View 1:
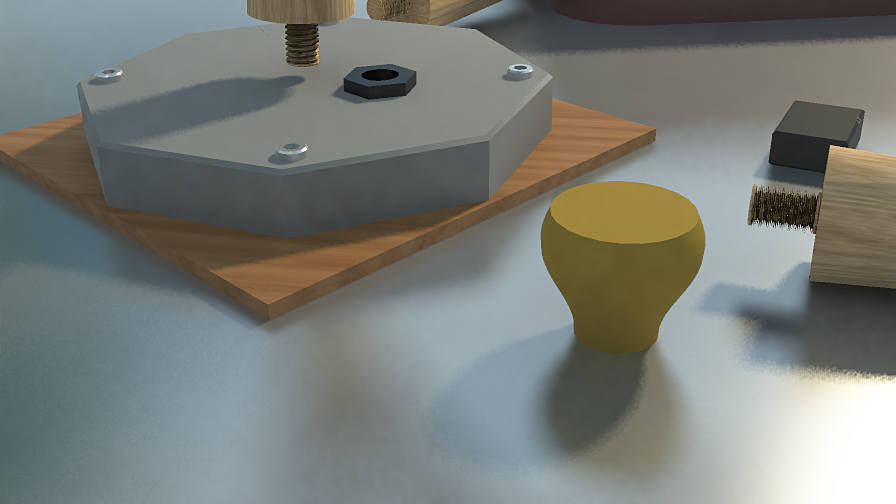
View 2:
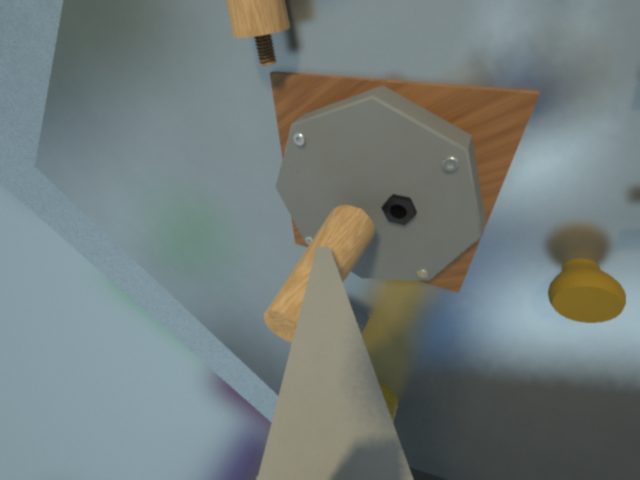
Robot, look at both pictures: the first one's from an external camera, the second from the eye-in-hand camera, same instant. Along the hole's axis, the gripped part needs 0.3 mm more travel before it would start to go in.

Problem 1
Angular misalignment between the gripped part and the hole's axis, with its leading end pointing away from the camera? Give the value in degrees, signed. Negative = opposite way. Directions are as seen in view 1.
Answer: -2

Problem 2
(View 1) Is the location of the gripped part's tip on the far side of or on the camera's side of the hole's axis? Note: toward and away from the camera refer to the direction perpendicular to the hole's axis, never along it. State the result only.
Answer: Far side

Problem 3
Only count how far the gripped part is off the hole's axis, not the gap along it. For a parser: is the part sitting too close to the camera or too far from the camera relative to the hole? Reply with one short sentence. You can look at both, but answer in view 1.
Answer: It is too far from the camera.

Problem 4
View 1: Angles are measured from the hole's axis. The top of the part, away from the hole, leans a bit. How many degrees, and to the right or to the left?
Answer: 3° to the right

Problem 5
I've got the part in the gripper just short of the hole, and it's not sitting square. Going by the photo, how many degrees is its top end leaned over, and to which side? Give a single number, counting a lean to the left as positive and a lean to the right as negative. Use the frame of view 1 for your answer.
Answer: -3°

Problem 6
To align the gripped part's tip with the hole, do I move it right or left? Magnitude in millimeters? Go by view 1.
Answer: Right, 17.5 mm

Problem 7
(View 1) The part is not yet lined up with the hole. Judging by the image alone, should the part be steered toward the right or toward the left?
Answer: Toward the right
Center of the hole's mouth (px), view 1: [380, 74]
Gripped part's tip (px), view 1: [302, 62]
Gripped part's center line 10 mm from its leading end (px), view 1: [301, 20]
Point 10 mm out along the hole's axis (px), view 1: [378, 31]
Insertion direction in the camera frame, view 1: [0.02, 0.89, 0.46]
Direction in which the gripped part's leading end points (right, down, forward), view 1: [-0.02, 0.90, 0.43]
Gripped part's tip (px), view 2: [359, 213]
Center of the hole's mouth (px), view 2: [398, 211]
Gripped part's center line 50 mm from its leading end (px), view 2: [316, 278]
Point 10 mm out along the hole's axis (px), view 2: [392, 223]
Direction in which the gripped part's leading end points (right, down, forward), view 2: [0.44, -0.58, 0.68]
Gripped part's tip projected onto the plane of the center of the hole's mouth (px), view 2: [359, 213]
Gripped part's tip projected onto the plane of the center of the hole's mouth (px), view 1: [303, 64]
